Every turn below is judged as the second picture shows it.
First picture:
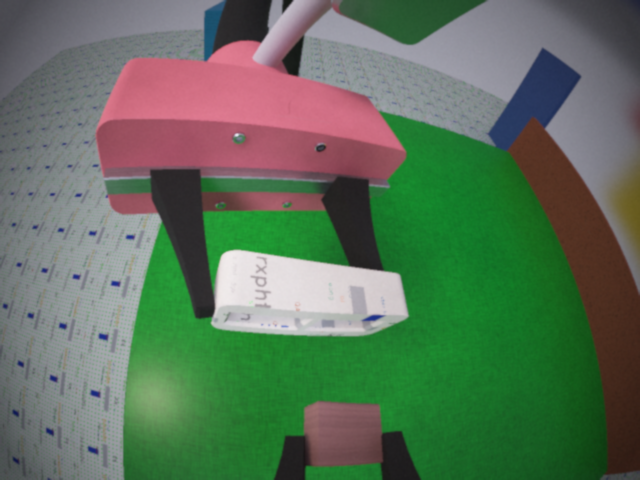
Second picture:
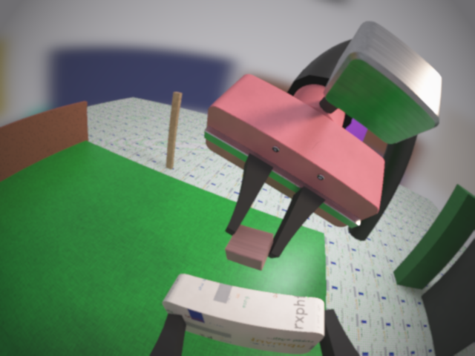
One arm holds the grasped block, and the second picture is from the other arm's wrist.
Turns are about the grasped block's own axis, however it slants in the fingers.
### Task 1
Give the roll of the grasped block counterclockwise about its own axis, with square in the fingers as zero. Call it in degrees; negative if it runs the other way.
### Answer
+25

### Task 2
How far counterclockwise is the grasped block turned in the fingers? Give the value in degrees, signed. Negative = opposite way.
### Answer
+25
